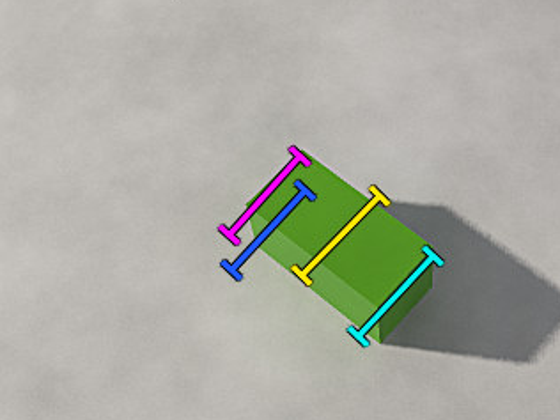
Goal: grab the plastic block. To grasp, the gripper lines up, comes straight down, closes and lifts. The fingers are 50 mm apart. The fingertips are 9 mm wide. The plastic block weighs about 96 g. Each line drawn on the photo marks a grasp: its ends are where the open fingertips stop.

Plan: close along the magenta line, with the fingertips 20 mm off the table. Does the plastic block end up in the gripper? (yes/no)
no
